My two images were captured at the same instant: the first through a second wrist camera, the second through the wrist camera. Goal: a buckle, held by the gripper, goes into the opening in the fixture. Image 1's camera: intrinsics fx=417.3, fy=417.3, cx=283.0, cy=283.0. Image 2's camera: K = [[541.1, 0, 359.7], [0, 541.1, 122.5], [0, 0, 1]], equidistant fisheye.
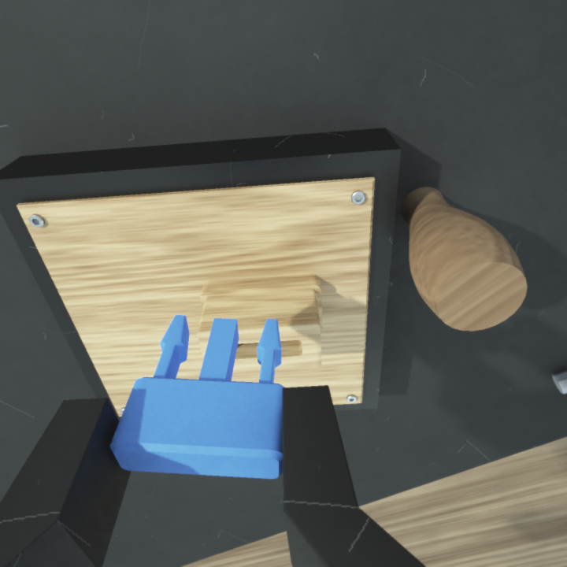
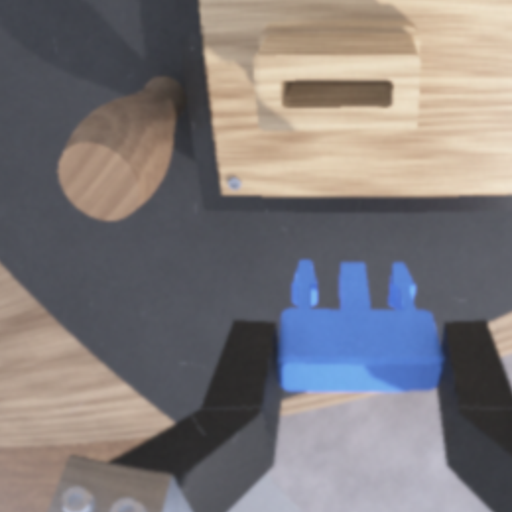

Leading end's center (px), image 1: (227, 327)
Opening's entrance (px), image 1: (261, 350)
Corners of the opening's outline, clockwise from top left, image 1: (218, 344), (301, 339), (302, 355), (222, 360)
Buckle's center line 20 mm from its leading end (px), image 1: (212, 397)
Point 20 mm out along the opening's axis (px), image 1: (259, 396)
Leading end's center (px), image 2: (351, 273)
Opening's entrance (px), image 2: (336, 94)
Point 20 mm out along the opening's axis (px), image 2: (333, 128)
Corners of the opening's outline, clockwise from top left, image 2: (280, 80), (393, 80), (392, 107), (281, 107)
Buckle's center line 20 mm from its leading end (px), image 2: (357, 329)
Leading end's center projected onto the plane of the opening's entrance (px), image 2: (352, 210)
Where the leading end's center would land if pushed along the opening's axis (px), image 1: (236, 266)

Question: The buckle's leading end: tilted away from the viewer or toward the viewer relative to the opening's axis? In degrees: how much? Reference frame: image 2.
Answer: 5 degrees away

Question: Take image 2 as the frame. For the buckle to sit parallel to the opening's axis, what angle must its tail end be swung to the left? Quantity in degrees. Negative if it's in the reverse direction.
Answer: 4

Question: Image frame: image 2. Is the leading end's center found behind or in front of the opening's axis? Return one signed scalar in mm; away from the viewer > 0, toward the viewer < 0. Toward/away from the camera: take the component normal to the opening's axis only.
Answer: 34.7

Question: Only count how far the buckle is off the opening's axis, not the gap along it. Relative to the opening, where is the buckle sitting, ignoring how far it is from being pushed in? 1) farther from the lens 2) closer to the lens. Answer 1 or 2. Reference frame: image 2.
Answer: 1

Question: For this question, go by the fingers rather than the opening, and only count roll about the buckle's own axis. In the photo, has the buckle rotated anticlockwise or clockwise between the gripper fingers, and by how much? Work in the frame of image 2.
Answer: It has rotated 5° clockwise between the fingers.

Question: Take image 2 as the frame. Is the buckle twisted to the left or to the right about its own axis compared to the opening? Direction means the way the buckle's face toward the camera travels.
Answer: Right

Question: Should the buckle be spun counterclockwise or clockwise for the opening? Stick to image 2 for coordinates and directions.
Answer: Counterclockwise
